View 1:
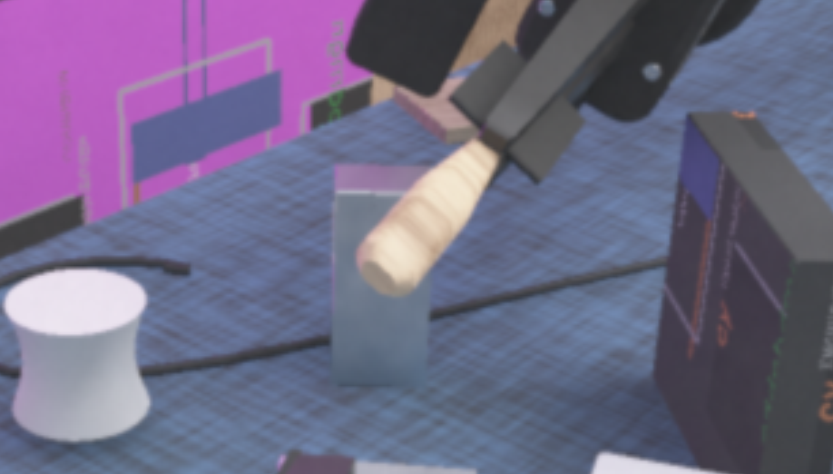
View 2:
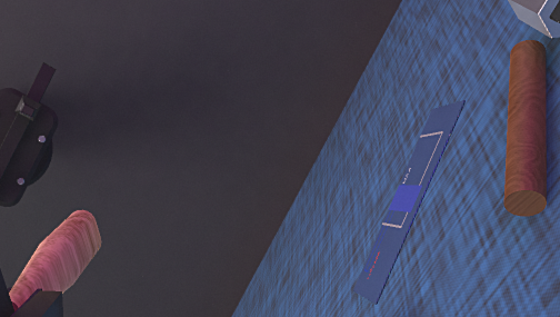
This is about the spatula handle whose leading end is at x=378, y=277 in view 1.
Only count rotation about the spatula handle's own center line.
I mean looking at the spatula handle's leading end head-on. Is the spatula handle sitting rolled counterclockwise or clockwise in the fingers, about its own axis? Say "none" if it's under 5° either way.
Clockwise
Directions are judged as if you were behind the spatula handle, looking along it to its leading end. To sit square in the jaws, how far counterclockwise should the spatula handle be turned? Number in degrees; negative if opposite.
-15
